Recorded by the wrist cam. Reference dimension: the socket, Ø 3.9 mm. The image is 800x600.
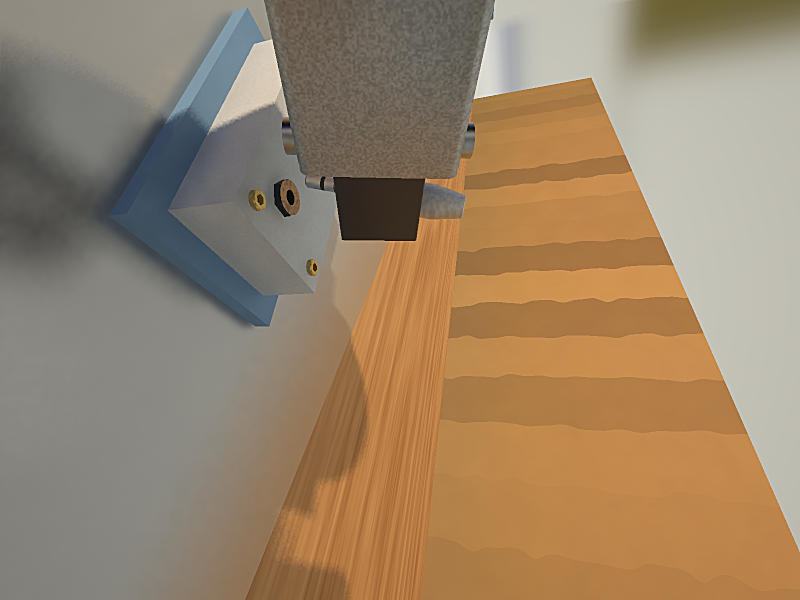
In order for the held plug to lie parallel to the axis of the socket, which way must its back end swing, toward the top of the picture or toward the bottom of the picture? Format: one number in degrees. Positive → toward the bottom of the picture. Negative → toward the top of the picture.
-16

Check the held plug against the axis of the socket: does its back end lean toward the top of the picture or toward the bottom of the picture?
Down

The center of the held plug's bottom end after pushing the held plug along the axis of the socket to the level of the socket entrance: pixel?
(280, 183)

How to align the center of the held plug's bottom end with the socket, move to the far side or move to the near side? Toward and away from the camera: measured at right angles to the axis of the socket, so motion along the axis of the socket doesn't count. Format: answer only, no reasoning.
Far side

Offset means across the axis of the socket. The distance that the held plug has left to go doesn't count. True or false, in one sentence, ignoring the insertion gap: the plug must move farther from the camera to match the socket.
True, it must move farther from the camera.

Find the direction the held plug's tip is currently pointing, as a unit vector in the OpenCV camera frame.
[-0.96, -0.21, 0.16]

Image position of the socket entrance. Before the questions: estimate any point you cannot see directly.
(290, 197)

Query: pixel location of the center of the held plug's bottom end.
(307, 180)

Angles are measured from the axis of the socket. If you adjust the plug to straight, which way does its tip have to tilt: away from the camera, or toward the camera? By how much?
Away from the camera, 2 degrees

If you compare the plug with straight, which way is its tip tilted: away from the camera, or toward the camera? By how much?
Toward the camera, 2 degrees

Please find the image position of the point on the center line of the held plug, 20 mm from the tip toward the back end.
(384, 193)

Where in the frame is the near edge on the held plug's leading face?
(304, 180)

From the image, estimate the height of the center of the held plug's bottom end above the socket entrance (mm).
7.5

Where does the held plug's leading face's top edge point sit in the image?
(307, 175)
